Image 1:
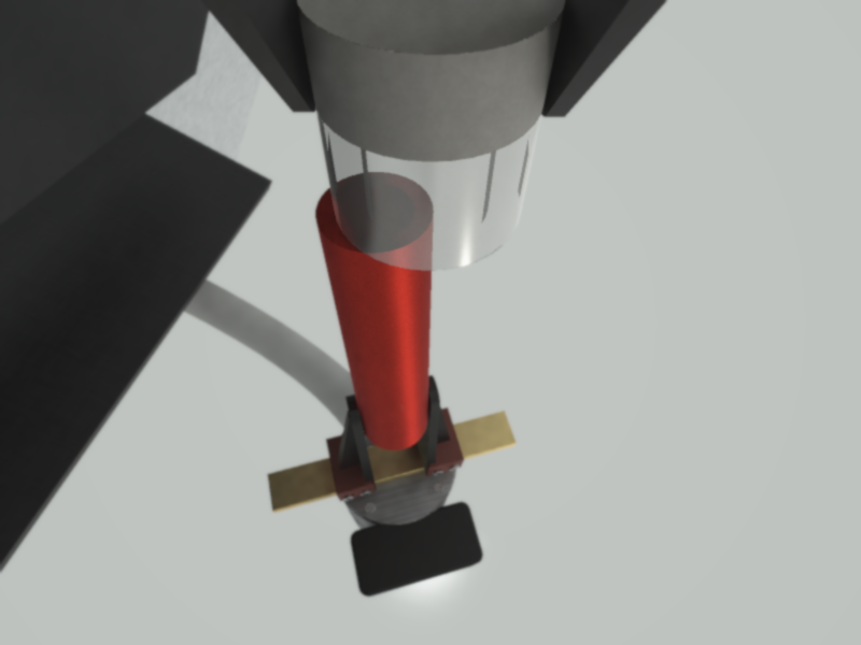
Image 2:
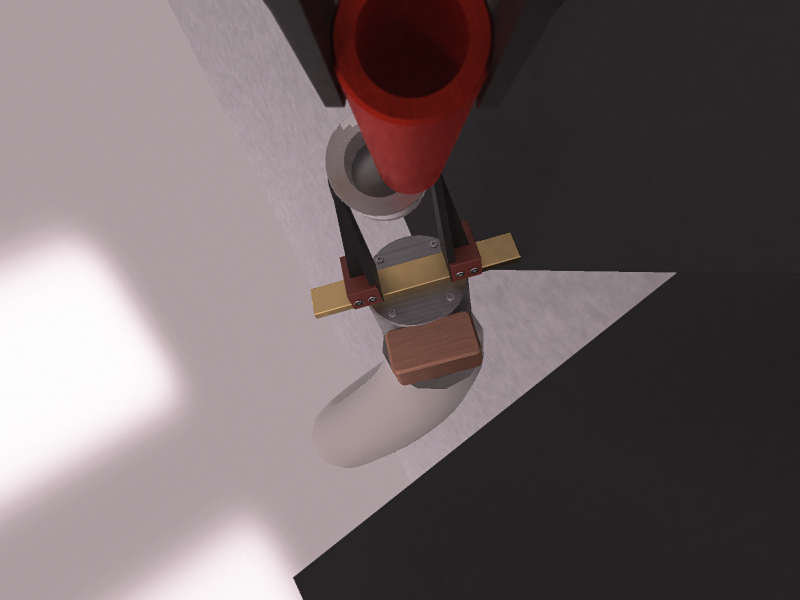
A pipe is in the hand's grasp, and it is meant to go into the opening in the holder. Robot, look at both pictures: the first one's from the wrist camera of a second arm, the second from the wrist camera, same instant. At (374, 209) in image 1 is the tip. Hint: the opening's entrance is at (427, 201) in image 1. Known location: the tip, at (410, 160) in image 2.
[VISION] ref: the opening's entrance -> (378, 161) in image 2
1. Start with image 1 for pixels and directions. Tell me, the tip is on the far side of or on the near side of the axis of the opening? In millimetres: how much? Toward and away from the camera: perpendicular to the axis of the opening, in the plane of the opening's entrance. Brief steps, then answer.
Tip at (374, 209), opening at (427, 201)
Gap along the axis ≈ 0.2 mm
Pushed straight in, it lands at (374, 209)
Its miss has a component of 6.2 px to the near side
Scale that way ≈ 3.23 px/mm
Offset = 6.2 / 3.23 = 1.9 mm
Answer: 1.9 mm to the near side
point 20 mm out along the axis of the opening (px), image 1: (426, 264)
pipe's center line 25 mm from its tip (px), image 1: (381, 285)
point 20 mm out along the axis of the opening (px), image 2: (374, 151)
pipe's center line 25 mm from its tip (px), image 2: (410, 146)
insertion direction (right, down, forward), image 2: [0.02, -0.12, 0.99]
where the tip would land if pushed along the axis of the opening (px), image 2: (410, 160)
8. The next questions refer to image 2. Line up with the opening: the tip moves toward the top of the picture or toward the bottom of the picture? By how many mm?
0.5 mm down
